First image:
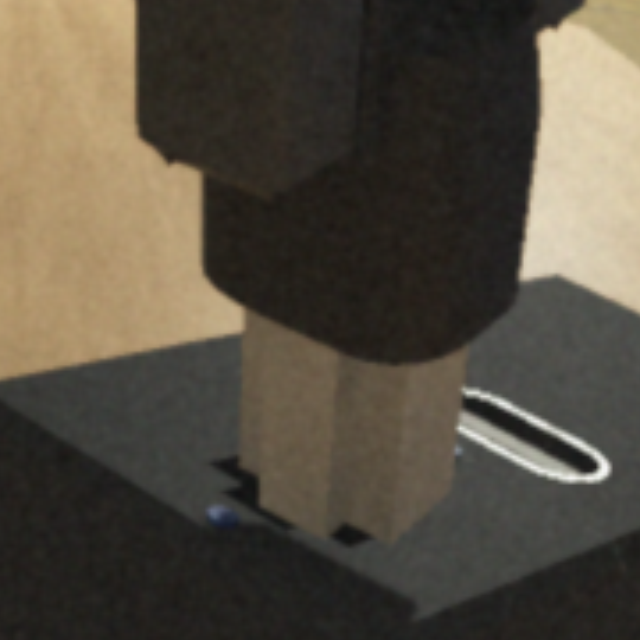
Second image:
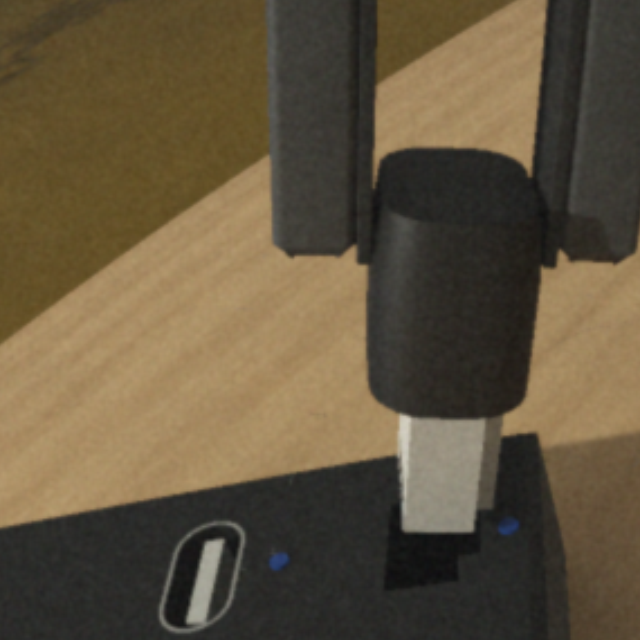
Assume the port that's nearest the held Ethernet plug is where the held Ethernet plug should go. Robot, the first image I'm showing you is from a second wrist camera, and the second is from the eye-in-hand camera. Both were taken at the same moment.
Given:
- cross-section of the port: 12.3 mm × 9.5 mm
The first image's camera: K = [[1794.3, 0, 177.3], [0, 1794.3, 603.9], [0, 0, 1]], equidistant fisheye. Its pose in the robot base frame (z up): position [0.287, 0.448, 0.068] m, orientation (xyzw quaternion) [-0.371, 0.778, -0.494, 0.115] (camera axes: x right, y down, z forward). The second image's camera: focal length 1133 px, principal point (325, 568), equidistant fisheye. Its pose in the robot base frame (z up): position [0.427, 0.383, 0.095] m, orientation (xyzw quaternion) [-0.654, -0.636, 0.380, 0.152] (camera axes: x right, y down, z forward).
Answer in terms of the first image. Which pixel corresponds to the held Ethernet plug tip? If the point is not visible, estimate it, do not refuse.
(344, 481)

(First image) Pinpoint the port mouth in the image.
(312, 493)

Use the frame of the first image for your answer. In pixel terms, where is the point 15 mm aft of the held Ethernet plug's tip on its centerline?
(359, 280)

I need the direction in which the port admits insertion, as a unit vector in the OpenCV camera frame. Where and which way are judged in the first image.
[-0.19, 0.85, 0.49]

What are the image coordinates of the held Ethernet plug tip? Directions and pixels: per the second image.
(433, 494)

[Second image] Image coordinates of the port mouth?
(422, 540)

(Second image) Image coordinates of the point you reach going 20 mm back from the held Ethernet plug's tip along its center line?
(447, 320)

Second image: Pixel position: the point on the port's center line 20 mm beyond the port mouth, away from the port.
(365, 380)

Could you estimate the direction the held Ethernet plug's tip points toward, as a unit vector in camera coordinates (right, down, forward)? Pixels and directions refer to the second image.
[0.00, 0.72, 0.69]

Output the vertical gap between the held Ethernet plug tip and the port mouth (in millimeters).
3

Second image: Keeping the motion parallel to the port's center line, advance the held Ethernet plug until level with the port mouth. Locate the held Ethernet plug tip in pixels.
(440, 514)

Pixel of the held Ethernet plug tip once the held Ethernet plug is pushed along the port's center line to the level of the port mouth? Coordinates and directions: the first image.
(333, 521)

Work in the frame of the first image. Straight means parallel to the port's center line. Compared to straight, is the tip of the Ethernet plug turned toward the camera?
No

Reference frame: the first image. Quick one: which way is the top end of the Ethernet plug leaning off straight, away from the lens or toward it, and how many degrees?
Toward the lens, 15.9°

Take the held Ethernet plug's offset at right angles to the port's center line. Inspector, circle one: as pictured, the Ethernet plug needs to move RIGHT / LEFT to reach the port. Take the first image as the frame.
Left

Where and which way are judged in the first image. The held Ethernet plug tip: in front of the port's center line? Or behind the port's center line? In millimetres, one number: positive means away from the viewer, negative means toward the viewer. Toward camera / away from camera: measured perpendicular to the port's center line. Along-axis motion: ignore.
-3

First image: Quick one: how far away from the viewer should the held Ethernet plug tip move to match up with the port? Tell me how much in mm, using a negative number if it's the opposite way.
+3

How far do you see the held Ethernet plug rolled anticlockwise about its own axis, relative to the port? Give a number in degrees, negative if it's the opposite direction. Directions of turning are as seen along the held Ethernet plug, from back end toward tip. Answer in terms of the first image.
+6.0

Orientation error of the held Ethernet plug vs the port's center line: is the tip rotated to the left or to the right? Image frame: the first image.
right
